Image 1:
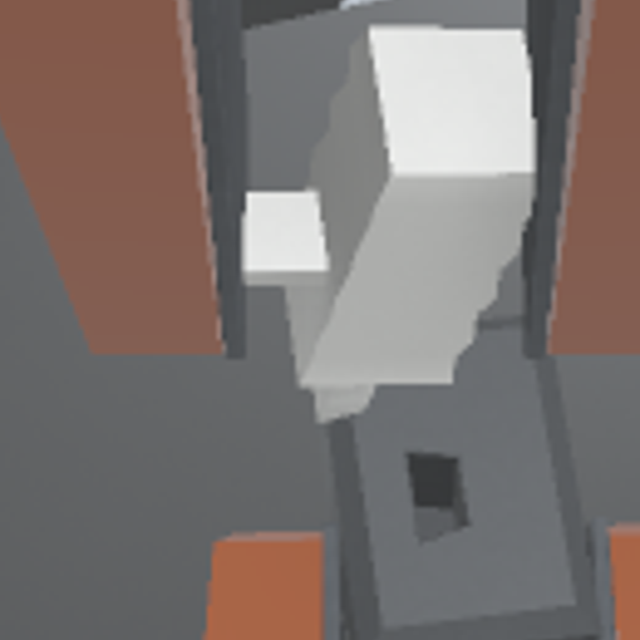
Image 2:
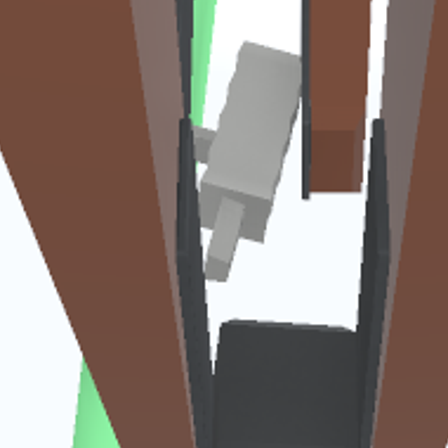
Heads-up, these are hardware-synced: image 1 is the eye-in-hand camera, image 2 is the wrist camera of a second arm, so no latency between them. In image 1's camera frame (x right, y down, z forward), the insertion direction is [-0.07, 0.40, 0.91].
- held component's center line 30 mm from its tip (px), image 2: (269, 81)
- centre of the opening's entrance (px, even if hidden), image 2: (267, 358)
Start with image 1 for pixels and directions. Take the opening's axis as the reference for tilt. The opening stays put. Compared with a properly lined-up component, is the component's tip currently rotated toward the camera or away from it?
The tip is rotated 2° toward the camera.
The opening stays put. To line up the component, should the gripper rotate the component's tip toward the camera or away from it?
Rotate the tip 2° away from the camera.
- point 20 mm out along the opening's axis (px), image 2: (269, 215)
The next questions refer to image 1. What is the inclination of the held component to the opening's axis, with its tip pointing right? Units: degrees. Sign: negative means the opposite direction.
-12
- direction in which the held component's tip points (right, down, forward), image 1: [-0.28, 0.42, 0.86]
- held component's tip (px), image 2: (216, 270)
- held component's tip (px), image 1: (334, 379)
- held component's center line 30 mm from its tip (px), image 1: (451, 116)
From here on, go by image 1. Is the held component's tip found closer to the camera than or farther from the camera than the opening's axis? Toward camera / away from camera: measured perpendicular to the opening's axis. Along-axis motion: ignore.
farther
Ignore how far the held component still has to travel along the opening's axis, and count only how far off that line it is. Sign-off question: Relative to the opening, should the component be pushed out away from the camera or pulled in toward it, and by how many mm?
In toward the camera, 1.6 mm
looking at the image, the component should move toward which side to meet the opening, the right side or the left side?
the right side
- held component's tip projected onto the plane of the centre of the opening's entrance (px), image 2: (214, 366)
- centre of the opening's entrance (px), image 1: (437, 493)
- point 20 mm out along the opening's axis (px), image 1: (445, 357)
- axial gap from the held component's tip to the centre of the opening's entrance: 1.33 cm
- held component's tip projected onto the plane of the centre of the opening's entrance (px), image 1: (336, 468)
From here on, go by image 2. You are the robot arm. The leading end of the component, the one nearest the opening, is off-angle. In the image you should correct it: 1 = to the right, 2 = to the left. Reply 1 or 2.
1
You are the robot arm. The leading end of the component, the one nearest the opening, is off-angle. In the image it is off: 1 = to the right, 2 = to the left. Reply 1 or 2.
2
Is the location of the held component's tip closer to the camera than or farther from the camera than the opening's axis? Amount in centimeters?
farther, 0.21 cm
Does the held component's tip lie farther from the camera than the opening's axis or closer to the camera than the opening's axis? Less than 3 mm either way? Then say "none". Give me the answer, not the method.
none
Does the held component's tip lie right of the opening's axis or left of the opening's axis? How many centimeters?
left, 0.65 cm
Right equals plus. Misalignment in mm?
-6.5 mm
